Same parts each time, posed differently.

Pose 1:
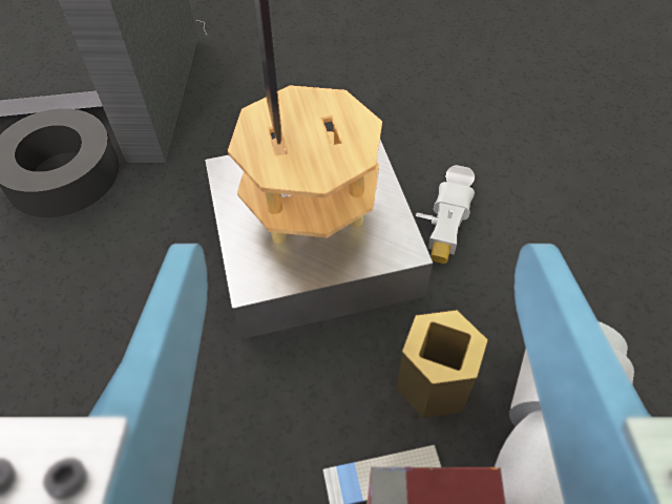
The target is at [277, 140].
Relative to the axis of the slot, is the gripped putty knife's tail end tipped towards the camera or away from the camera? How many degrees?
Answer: 0°
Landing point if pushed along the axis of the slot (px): [277, 140]
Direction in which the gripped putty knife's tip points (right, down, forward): [0.00, 0.58, 0.81]

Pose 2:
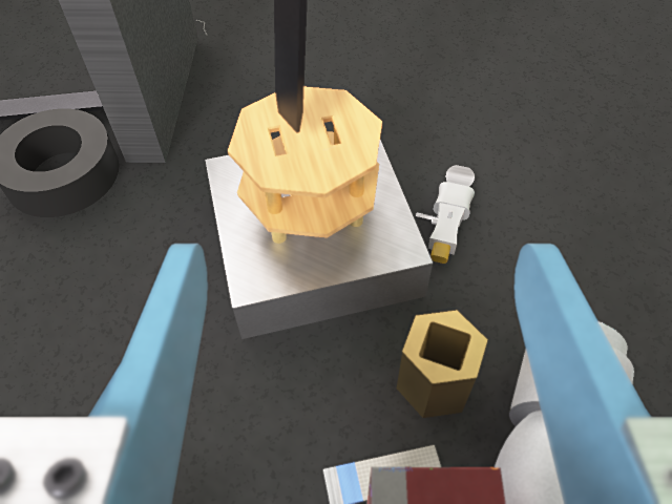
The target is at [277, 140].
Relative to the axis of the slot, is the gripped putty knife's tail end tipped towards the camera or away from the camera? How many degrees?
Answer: 3° towards
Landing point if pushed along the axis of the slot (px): [290, 143]
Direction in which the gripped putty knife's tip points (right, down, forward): [-0.07, 0.54, 0.84]

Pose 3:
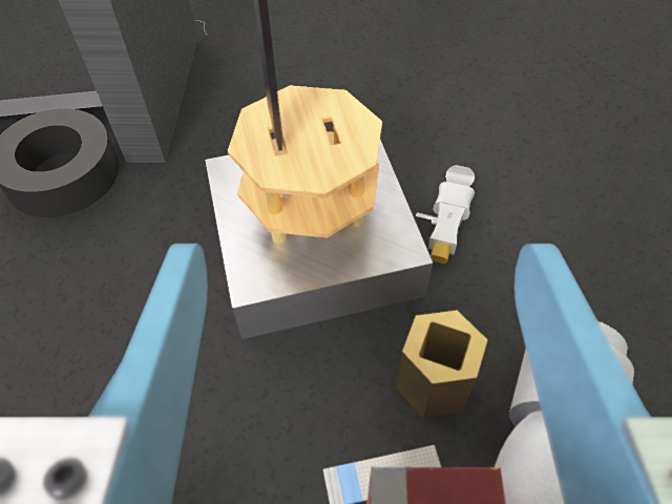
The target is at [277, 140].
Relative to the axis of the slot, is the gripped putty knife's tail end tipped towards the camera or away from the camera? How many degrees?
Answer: 0°
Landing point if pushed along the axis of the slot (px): [277, 140]
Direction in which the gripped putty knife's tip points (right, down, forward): [0.01, 0.58, 0.81]

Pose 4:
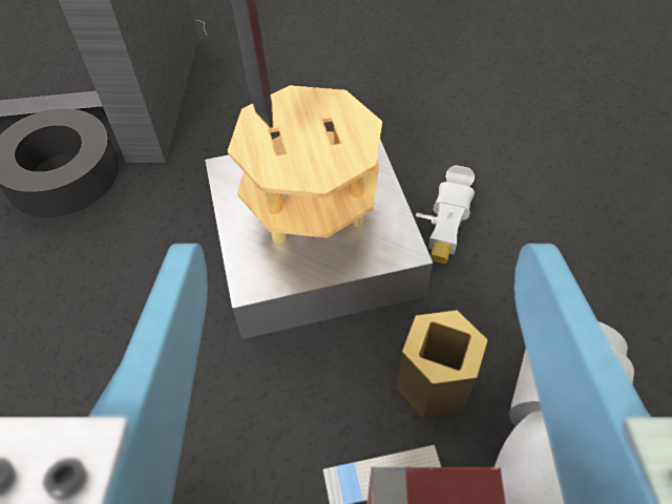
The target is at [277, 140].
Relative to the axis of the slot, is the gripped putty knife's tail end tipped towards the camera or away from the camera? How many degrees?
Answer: 10° away
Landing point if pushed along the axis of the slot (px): [270, 161]
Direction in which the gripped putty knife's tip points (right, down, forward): [0.07, 0.70, 0.71]

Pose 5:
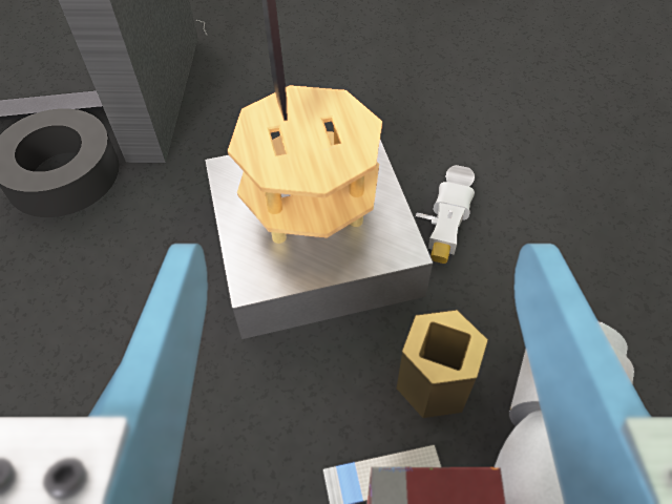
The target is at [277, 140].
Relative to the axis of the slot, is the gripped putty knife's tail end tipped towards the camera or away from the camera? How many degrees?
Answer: 9° away
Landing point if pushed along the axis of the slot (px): [285, 142]
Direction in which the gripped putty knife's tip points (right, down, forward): [0.05, 0.70, 0.72]

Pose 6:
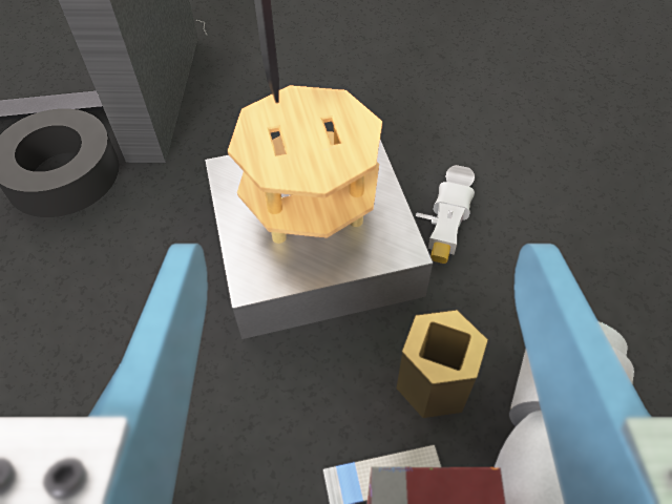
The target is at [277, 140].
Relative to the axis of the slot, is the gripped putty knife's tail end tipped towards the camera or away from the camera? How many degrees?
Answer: 0°
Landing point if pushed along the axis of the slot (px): [280, 149]
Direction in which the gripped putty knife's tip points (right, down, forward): [0.01, 0.58, 0.81]

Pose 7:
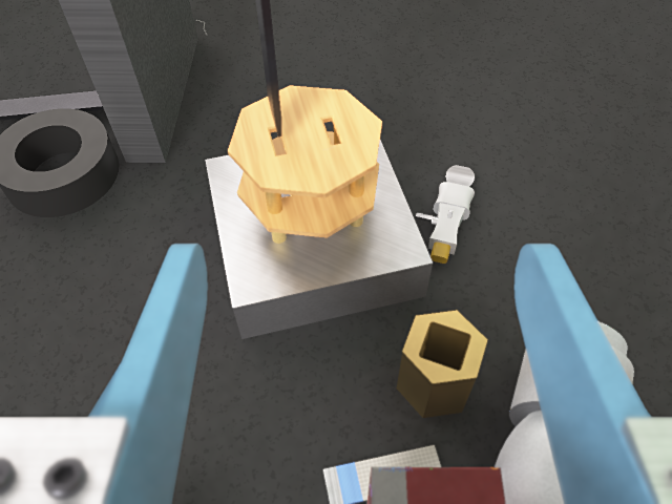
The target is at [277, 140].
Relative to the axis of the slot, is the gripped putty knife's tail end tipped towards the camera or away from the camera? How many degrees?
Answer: 3° towards
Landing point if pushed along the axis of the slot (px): [277, 133]
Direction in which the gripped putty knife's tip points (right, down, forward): [0.00, 0.54, 0.84]

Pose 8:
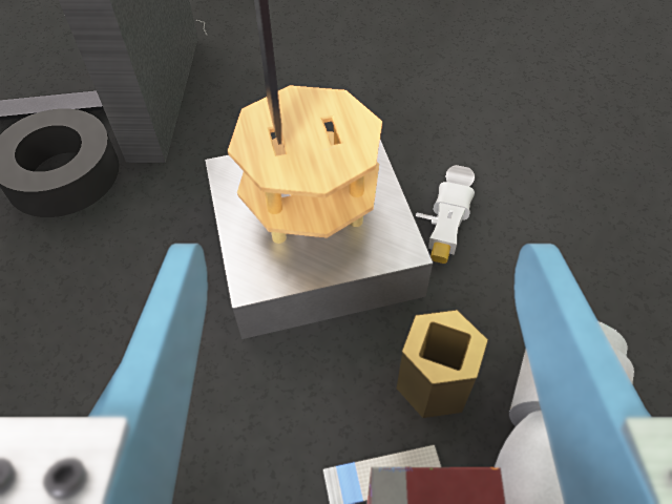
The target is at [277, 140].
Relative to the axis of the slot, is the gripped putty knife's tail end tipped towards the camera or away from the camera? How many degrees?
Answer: 0°
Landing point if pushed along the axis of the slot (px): [277, 139]
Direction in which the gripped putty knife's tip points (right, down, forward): [0.01, 0.58, 0.81]
